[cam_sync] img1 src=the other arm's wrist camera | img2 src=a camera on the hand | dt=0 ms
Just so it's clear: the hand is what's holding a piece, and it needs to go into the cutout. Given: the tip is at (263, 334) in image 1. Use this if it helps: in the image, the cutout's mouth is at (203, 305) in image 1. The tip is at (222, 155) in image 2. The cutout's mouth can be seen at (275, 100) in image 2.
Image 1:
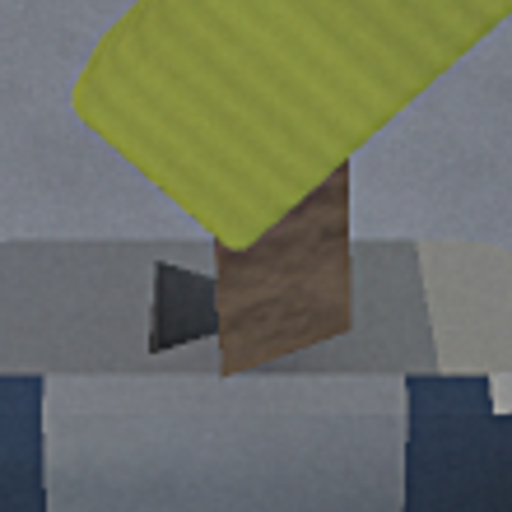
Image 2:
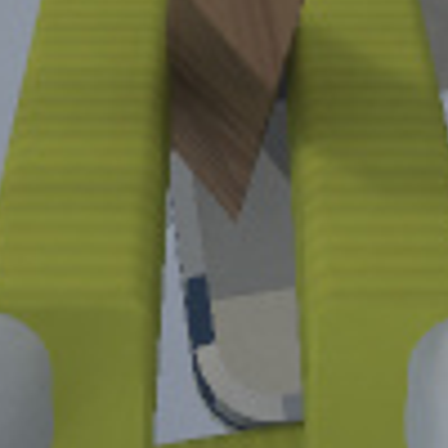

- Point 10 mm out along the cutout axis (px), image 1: (202, 183)
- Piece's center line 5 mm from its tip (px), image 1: (261, 270)
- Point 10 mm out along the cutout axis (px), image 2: (280, 77)
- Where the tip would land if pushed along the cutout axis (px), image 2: (222, 157)
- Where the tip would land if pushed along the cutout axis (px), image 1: (263, 349)
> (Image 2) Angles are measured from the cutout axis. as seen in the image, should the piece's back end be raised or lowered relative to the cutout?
it should be lowered.
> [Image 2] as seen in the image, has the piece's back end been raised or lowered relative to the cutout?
it's been raised.
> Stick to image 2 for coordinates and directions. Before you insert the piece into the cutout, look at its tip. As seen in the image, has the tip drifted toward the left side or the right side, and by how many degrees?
The left side, 2 degrees
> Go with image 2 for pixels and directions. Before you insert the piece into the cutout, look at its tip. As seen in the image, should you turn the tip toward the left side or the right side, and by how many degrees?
The right side, 2 degrees
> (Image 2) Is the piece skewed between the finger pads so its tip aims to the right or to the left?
Left
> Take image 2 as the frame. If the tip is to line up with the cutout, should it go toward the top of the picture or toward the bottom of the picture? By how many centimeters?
Up, 0.51 cm
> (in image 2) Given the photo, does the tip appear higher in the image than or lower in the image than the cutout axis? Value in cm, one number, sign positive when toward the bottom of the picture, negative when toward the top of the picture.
0.51
